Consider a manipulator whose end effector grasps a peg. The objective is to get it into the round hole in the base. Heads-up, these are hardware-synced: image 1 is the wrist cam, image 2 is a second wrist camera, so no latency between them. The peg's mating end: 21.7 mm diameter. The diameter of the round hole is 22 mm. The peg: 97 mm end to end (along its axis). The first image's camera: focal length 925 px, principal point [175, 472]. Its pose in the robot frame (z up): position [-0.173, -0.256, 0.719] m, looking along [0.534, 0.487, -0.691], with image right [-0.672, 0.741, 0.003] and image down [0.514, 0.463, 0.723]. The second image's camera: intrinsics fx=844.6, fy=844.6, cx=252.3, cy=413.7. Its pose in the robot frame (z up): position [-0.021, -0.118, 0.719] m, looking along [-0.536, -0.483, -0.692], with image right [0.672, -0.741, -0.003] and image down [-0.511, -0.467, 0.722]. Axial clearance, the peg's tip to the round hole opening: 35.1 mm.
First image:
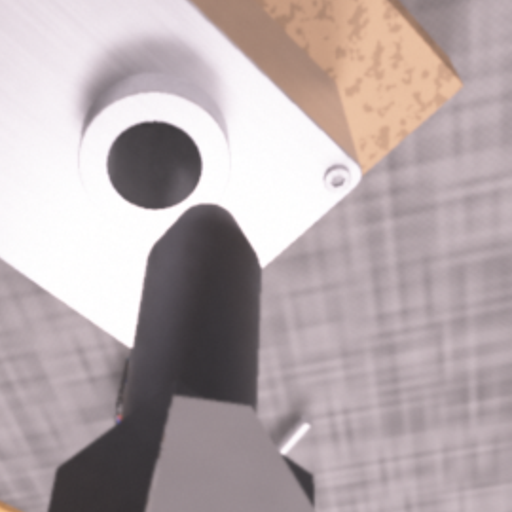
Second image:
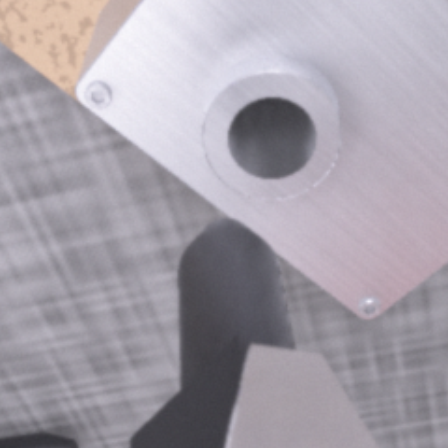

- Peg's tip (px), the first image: [207, 228]
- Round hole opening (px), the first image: [154, 167]
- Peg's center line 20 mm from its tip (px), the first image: [200, 296]
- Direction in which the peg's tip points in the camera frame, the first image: [0.08, -0.77, 0.63]
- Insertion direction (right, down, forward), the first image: [0.00, -0.72, 0.69]
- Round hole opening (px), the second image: [272, 139]
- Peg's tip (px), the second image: [225, 242]
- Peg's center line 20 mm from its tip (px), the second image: [230, 292]
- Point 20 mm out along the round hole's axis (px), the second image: [273, 182]
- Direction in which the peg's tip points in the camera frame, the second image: [-0.08, -0.66, 0.74]
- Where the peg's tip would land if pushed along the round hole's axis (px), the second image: [228, 161]
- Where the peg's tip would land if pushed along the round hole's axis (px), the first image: [203, 142]
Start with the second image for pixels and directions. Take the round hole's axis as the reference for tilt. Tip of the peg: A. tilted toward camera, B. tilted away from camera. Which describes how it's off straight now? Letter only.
B
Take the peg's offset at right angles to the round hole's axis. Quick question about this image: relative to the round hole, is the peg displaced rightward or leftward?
It's displaced leftward.
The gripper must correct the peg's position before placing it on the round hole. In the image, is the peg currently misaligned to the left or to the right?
To the left
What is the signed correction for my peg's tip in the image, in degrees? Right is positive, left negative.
4.7°
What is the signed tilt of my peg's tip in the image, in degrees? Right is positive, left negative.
-4.7°
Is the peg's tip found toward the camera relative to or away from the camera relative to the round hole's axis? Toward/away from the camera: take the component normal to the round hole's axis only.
Away
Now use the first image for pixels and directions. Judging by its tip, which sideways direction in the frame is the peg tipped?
Right
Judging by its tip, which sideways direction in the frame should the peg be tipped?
Left
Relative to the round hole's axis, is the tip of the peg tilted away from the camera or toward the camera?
Toward
